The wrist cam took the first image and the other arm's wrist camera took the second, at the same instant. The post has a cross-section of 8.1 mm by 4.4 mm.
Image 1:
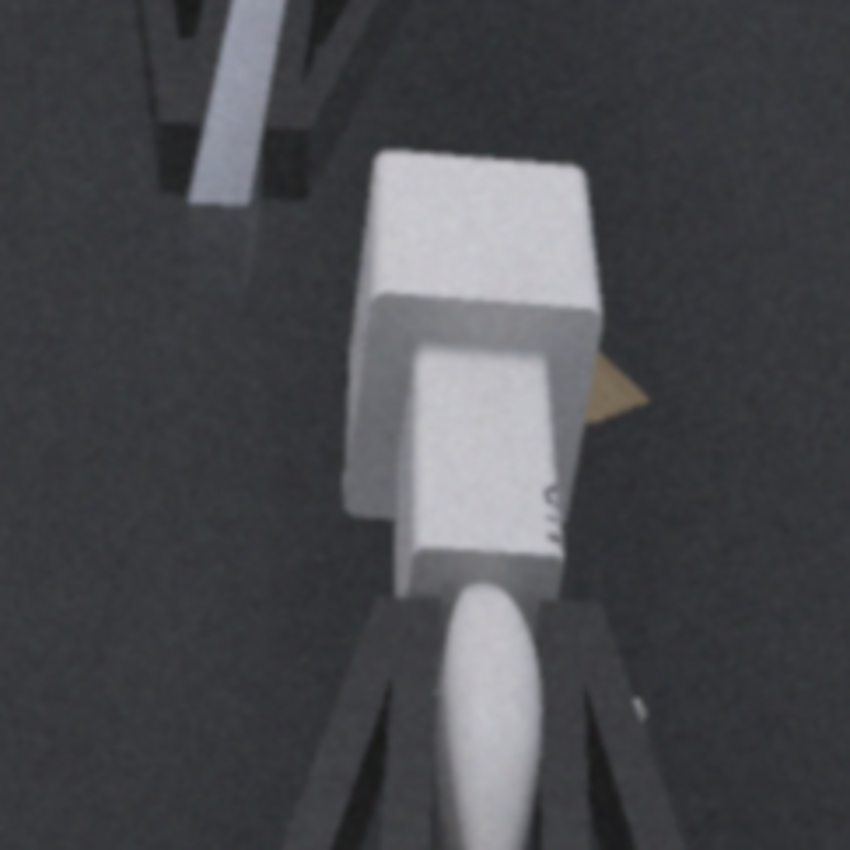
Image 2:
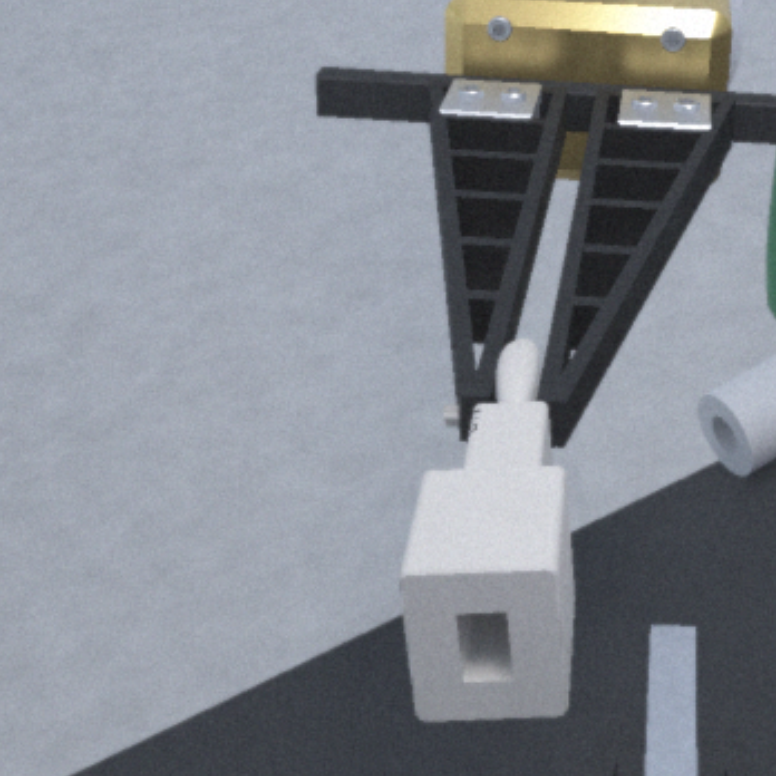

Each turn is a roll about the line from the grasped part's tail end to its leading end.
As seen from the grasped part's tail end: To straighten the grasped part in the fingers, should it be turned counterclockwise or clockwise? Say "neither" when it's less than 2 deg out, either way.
counterclockwise
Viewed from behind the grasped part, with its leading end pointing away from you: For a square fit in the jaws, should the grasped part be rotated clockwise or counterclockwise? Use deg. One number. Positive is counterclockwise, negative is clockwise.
5.0
